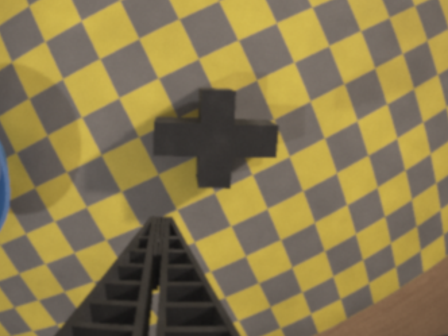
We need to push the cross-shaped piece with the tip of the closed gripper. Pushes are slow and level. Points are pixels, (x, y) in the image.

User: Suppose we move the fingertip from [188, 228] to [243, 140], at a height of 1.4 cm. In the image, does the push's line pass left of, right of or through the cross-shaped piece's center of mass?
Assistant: Right of it

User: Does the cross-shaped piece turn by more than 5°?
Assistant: Yes
